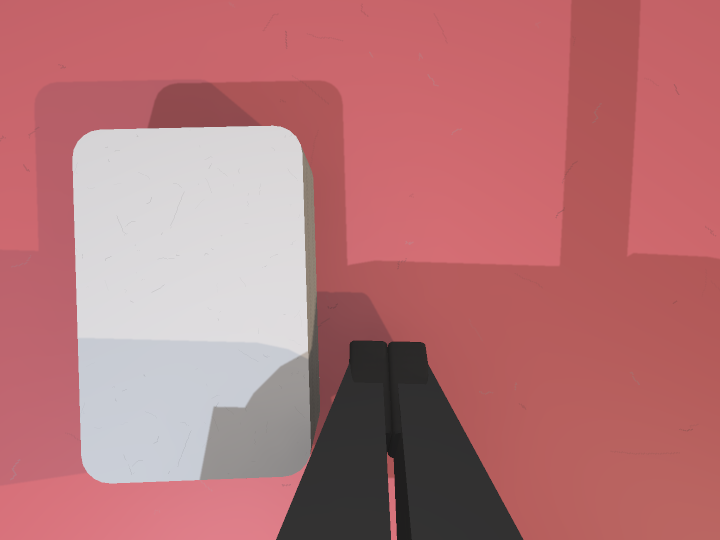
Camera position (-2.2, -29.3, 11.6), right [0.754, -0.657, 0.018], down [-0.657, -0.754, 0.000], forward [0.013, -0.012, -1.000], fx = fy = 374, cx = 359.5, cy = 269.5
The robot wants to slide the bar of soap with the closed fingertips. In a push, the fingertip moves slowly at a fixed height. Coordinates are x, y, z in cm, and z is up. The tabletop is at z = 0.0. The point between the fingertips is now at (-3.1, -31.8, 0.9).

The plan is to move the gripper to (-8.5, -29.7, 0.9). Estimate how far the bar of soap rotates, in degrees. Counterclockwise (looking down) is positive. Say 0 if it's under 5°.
-46

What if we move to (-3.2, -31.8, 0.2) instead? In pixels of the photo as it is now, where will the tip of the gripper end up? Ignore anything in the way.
(382, 353)
